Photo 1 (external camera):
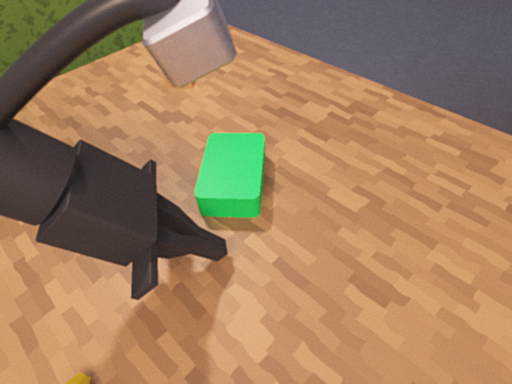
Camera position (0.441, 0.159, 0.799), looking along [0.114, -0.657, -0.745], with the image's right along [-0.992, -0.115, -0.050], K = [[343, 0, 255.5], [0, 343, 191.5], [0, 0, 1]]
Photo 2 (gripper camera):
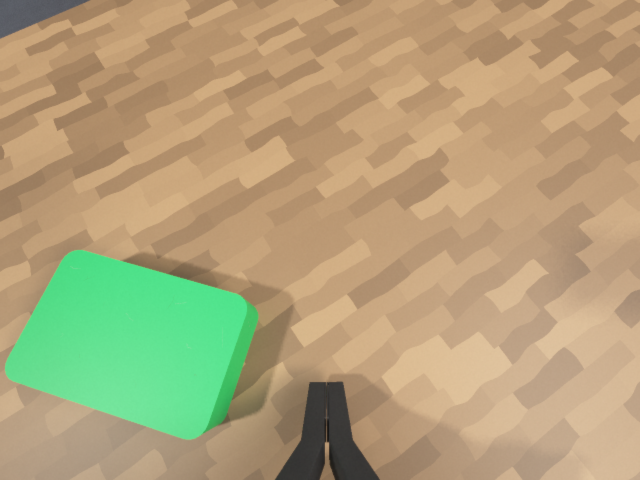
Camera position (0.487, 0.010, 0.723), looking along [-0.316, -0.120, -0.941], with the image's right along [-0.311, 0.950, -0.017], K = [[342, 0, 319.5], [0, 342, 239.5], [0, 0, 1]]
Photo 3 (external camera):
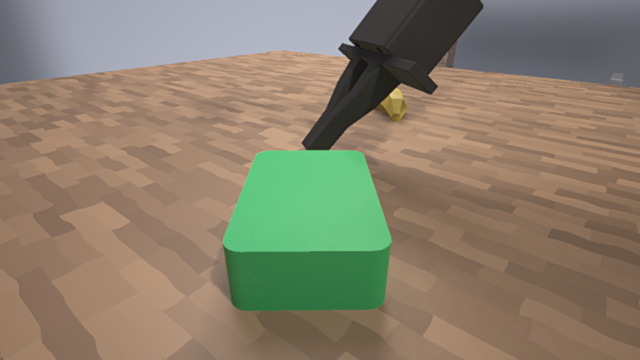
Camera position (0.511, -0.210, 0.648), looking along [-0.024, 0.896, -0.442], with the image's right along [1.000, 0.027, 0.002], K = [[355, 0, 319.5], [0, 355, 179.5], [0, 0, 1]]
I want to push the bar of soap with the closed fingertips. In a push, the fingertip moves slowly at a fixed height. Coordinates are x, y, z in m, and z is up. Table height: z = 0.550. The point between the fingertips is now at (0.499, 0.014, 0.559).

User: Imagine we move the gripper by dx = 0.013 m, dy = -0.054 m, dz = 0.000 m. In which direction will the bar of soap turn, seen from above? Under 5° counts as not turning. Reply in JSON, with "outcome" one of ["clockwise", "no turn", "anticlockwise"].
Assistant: {"outcome": "clockwise"}

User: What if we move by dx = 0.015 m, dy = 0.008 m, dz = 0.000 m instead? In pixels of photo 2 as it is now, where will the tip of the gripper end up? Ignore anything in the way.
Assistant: (334, 436)
